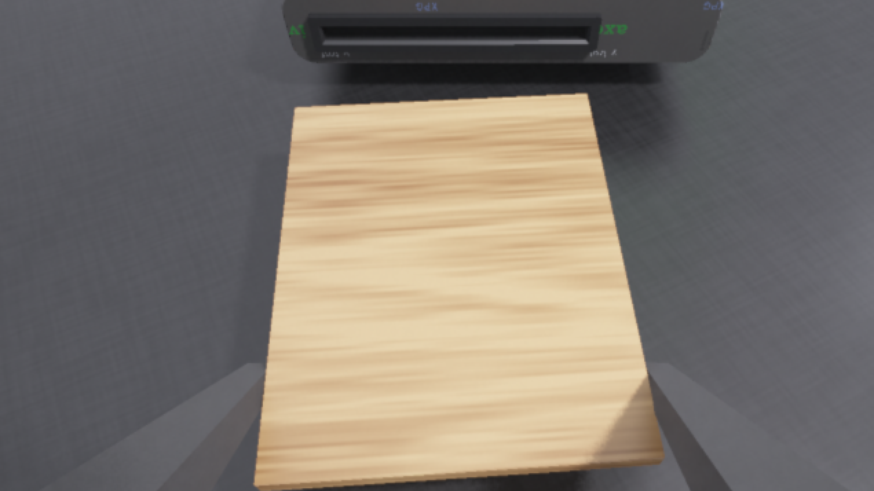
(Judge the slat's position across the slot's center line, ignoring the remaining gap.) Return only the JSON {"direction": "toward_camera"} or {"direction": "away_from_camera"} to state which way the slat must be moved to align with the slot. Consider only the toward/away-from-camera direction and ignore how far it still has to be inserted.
{"direction": "away_from_camera"}
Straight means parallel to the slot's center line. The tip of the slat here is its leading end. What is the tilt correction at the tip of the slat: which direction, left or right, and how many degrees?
Right, 3.9°
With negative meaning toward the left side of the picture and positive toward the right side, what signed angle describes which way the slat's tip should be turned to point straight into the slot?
+3.9°
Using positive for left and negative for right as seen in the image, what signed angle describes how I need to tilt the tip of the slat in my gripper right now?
-3.9°
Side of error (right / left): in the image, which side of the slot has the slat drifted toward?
Left
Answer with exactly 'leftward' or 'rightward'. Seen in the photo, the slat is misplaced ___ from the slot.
leftward
